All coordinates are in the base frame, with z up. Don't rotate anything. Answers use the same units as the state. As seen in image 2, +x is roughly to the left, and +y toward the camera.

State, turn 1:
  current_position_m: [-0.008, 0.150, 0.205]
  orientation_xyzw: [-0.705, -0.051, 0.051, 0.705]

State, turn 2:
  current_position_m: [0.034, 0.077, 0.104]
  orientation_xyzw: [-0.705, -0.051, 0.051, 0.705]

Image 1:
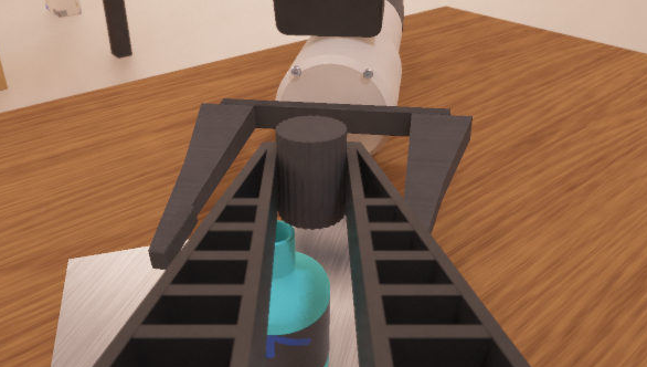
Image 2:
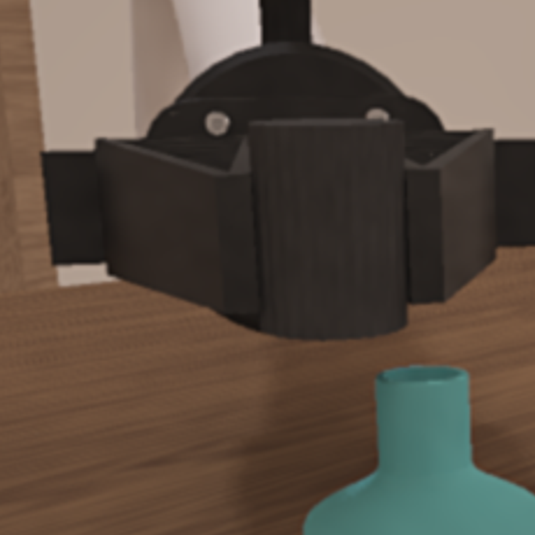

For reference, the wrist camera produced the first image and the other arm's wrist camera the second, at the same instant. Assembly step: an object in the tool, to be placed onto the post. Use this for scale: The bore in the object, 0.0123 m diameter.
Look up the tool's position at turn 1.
[-0.008, 0.150, 0.205]

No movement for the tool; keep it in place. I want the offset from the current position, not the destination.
[0.000, 0.000, 0.000]
